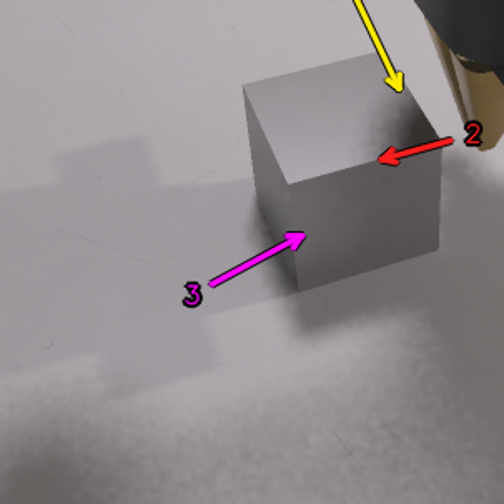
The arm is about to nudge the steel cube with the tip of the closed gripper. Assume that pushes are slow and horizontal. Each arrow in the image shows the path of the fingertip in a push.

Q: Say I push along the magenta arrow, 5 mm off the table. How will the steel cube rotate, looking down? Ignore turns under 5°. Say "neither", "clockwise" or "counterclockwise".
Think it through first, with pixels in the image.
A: The push goes from (211, 284) to (302, 235).
In the image, it goes mostly right.
The center of mass is at (342, 168). Projected to the push's height, it's at (344, 209).
The push's line passes through the center of mass.
Pushing right, through the center of mass, slides it with almost no turn.
Answer: neither
